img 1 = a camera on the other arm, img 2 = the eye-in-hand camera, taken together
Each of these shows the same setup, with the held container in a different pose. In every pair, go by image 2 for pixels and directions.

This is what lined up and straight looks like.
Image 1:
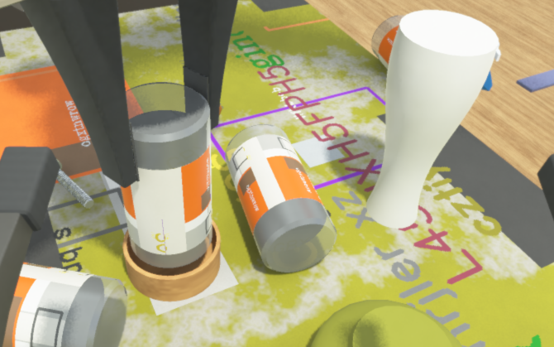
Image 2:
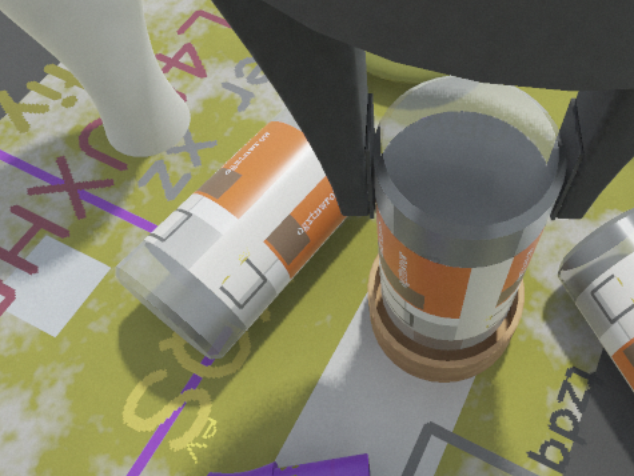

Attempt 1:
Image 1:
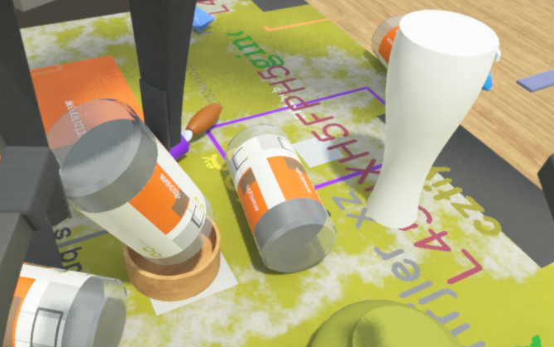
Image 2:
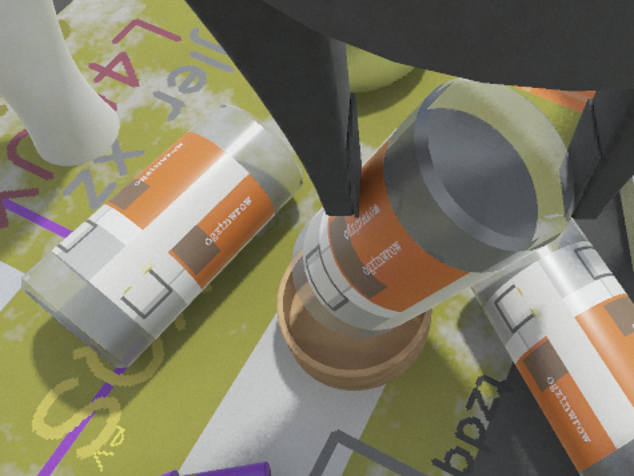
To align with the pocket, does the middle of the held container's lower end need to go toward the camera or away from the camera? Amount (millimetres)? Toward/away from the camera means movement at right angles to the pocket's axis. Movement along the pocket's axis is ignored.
3.1 mm toward
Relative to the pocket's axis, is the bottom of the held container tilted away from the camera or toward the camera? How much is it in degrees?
8 deg away
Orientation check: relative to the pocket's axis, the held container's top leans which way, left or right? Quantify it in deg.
25 deg right
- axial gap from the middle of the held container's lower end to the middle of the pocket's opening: 12.4 mm
